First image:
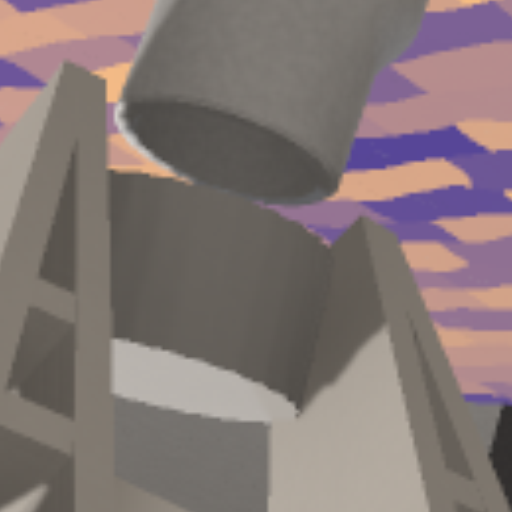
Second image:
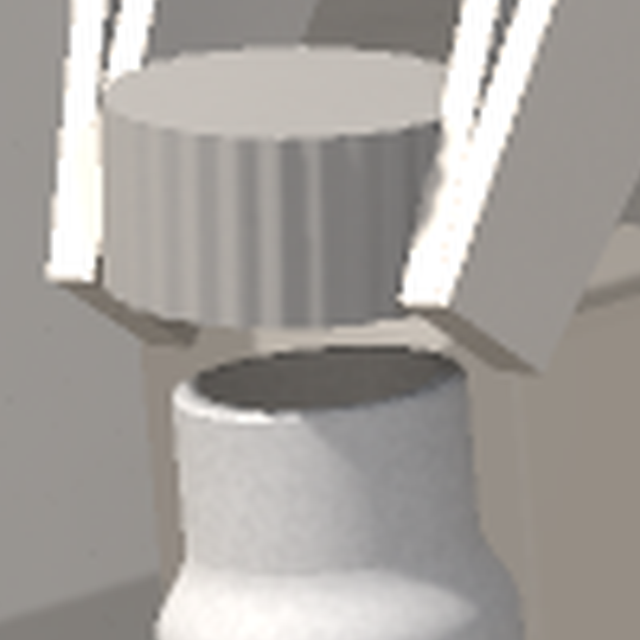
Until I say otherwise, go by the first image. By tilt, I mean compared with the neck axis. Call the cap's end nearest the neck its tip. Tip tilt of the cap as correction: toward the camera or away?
As correction, the tip should be tilted 2° away from the camera.
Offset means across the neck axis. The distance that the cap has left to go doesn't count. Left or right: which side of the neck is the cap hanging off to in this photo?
left
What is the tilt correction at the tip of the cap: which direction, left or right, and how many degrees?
Right, 5°
